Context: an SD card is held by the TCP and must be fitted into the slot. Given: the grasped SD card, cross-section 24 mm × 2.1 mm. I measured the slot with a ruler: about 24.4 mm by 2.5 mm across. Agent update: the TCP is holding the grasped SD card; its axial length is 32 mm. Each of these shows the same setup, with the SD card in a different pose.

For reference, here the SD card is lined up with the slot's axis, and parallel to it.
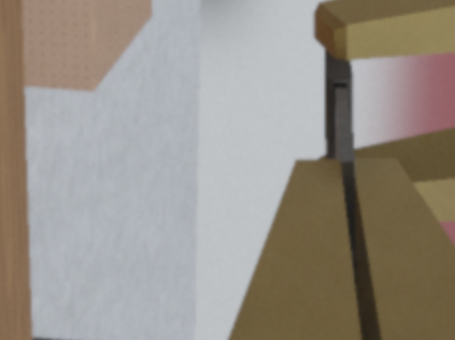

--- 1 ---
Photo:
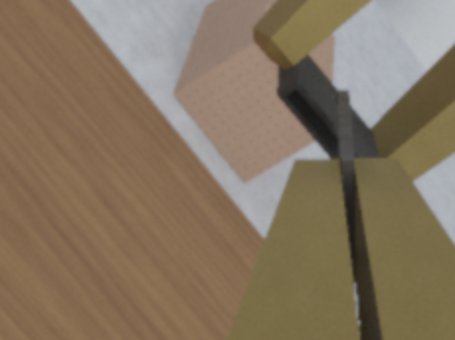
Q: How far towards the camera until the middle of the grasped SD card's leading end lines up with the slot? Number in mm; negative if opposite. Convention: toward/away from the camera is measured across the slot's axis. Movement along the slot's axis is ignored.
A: 1

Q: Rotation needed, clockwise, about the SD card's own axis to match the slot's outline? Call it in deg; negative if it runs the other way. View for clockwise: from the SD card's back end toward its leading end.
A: -37

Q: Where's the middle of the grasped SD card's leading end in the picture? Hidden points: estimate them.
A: (343, 151)

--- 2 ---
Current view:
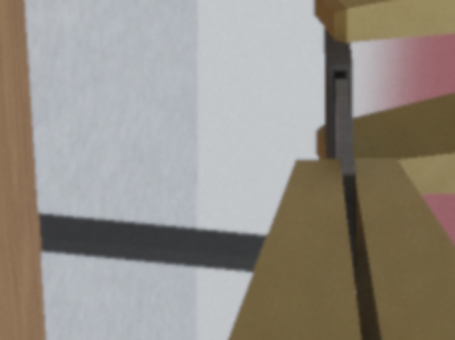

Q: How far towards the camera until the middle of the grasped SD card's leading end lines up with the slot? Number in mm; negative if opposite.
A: 0

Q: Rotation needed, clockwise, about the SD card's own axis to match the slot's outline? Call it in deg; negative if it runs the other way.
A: 0

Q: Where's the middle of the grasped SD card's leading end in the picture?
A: (340, 137)

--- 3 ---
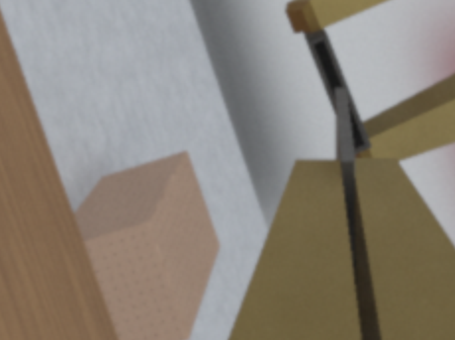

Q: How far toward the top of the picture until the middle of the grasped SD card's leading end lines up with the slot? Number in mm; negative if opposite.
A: 5

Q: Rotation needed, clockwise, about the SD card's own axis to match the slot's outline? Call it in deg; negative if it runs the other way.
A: -20

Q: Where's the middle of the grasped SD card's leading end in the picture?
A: (340, 149)

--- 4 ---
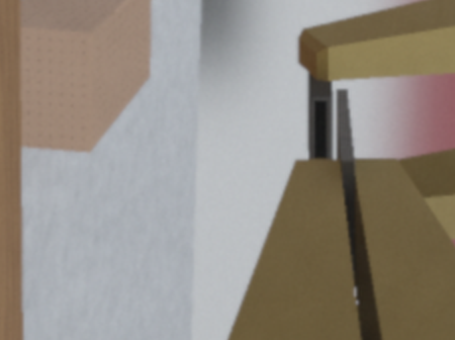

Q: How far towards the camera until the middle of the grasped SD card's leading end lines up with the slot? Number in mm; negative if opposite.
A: -6

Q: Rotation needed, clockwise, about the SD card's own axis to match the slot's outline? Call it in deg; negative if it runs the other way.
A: 0

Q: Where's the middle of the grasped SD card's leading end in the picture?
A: (342, 150)

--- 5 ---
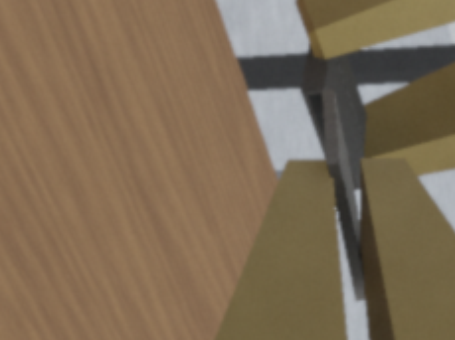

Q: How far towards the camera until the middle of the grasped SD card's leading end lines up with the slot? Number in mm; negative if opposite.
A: -6

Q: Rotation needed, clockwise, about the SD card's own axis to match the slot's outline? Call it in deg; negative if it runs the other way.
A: -4

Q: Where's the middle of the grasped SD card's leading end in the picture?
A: (340, 149)

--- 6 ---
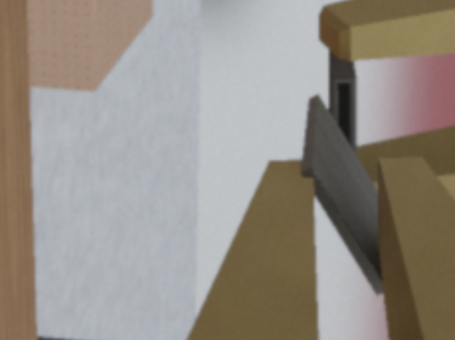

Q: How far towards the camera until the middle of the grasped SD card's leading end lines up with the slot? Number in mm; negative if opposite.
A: -3

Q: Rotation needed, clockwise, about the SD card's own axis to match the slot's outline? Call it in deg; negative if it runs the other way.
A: 29

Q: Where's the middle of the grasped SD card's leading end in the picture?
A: (345, 148)

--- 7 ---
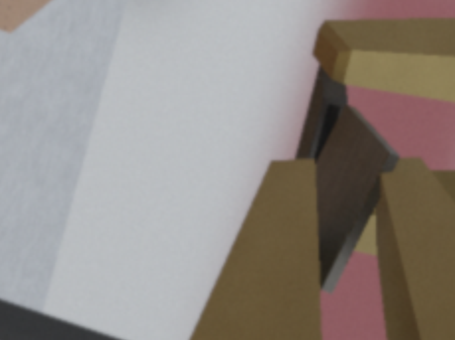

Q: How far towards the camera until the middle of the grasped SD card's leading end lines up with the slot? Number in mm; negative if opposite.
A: -2

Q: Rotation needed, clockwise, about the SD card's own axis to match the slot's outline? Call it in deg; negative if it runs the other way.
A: -14

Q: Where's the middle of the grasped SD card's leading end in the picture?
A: (321, 163)
